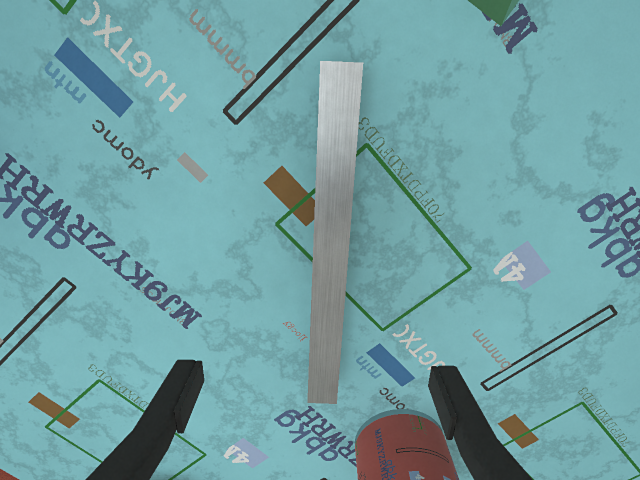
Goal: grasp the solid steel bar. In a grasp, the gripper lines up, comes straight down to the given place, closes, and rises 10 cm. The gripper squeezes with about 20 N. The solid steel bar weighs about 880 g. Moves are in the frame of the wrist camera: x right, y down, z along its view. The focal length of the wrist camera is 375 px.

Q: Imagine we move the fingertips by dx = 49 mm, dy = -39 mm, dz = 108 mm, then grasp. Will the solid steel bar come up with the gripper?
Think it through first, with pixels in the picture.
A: Open fingertips: (332, 250) and (456, 253)
Their height above the table: 7 mm
Way in: a finger hits the solid steel bar at (330, 268).
Answer: No

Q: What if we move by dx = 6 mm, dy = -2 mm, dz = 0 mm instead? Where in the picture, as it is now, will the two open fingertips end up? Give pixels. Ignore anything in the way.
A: (220, 364) and (445, 369)
